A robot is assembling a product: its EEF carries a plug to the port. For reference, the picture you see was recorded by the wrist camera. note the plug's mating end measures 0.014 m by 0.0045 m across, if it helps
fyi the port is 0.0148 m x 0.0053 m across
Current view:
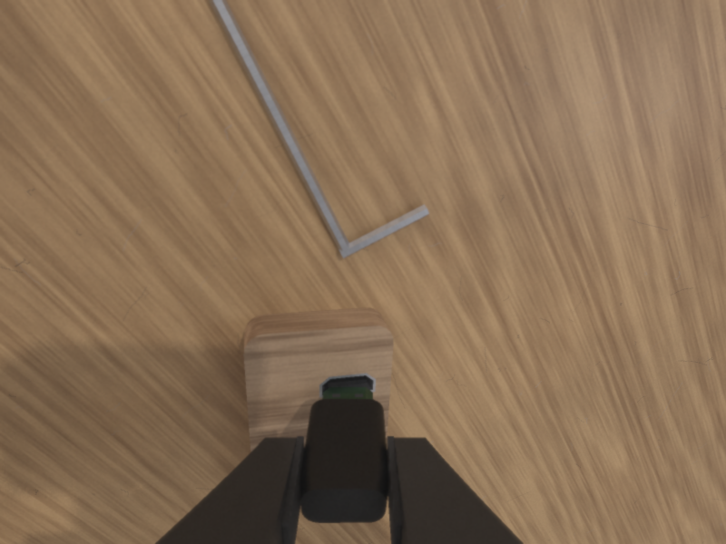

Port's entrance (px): (347, 384)
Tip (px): (348, 393)
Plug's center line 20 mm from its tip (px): (346, 442)
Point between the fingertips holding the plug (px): (345, 453)
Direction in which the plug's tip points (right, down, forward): [-0.01, -0.35, 0.93]
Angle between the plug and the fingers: 0 degrees
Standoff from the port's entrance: 1.6 mm
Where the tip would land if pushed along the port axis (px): (347, 389)
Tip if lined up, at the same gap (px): (348, 388)
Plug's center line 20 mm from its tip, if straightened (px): (363, 443)
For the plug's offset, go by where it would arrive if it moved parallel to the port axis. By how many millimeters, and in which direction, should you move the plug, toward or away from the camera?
1.6 mm toward the camera
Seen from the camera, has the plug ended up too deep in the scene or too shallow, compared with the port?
Too deep
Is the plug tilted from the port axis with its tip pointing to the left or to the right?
Right
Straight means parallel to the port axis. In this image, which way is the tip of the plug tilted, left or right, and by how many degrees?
Right, 11 degrees
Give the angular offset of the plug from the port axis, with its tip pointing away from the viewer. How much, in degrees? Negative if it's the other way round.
+5
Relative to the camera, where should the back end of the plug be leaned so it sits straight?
Away from the camera
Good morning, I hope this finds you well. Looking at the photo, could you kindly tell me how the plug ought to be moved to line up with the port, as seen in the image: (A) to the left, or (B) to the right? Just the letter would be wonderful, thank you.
B
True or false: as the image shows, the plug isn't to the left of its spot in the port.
False
